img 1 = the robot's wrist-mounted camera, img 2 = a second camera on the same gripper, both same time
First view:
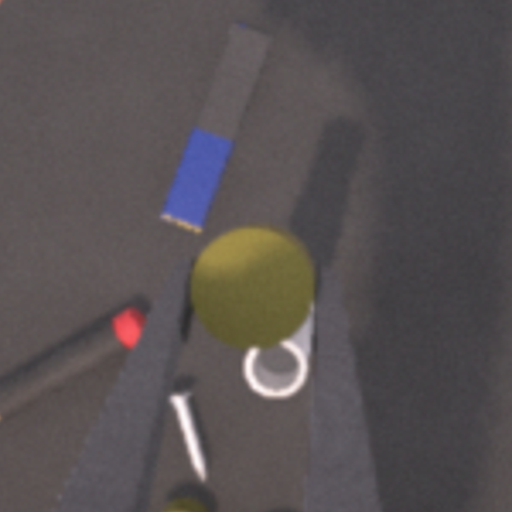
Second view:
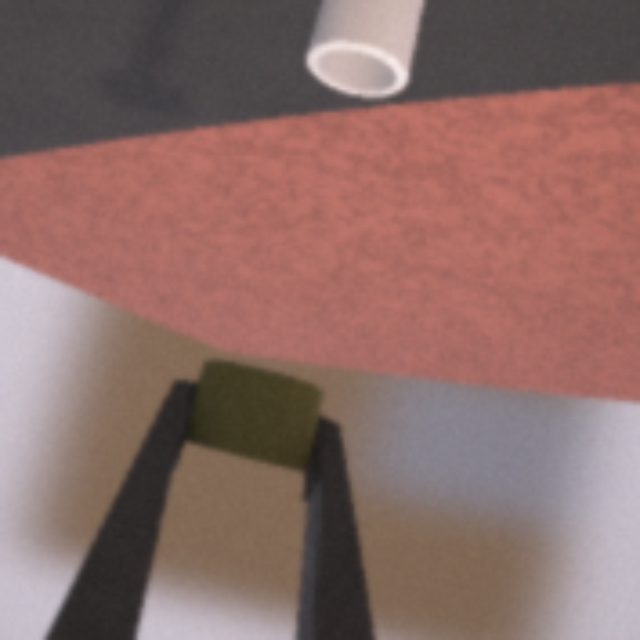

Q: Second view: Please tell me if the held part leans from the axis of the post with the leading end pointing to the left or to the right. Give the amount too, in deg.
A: 0.0°
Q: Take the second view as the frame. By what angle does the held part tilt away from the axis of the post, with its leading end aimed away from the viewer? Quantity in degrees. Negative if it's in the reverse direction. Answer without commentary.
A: 0.0
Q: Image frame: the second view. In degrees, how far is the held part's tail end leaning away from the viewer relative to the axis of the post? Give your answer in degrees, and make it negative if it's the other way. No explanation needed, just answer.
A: 0.0
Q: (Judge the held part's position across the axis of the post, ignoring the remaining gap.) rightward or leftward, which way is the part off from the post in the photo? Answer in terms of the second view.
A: leftward
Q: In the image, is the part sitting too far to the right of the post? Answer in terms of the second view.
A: No
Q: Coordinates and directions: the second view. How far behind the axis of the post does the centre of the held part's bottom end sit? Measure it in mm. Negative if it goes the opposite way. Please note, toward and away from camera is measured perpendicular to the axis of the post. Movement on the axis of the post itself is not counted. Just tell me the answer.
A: 30.7
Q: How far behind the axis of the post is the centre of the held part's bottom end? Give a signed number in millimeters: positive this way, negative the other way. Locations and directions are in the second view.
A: 30.7
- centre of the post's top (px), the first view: (275, 368)
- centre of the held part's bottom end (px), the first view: (259, 278)
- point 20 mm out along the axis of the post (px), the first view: (270, 388)
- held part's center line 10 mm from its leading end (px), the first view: (254, 286)
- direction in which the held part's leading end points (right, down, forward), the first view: [0.07, 0.05, 1.00]
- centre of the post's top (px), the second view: (356, 71)
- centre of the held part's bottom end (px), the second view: (264, 376)
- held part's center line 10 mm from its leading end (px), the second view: (250, 429)
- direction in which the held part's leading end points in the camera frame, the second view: [0.25, -0.94, 0.24]
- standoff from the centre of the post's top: 47.0 mm
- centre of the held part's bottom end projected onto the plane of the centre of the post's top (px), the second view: (324, 141)
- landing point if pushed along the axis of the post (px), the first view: (275, 254)
